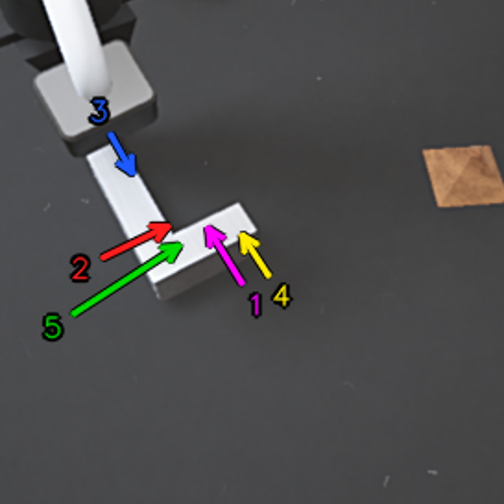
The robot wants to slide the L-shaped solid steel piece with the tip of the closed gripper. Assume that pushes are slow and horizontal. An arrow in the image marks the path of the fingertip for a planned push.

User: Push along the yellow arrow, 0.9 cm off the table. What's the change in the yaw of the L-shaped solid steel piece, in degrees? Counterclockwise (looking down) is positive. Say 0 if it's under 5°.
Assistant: 12
